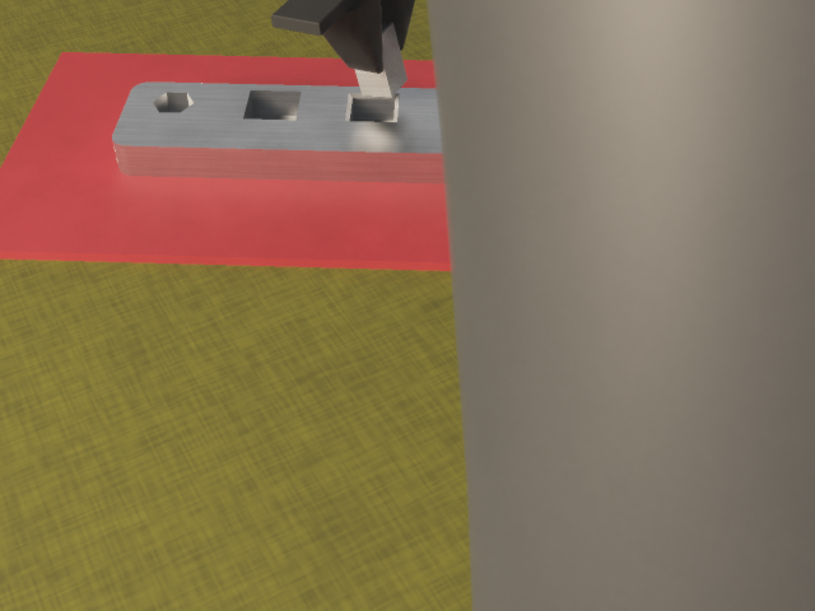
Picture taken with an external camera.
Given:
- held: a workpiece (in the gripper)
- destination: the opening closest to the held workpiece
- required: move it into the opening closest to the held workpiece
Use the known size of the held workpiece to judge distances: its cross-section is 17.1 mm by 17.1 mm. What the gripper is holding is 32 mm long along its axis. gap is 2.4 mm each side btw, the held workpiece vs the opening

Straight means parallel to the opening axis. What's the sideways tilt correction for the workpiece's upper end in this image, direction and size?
Right, 13°
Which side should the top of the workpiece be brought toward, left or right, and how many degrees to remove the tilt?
Right, 13°
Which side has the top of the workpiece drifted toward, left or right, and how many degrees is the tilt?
Left, 13°
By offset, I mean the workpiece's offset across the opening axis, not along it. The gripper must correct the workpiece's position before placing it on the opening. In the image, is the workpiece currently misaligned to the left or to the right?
To the right
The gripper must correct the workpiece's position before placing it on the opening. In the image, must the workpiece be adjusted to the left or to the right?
To the left
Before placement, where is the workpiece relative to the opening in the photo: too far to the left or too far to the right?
It's too far to the right.
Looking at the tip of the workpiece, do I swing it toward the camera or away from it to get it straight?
Away
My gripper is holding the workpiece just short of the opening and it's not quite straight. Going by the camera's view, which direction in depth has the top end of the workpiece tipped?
Away from the camera
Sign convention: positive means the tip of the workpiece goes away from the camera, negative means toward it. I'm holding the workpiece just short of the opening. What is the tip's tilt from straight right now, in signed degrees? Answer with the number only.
-5
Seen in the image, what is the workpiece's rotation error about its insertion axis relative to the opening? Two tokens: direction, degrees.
clockwise 25
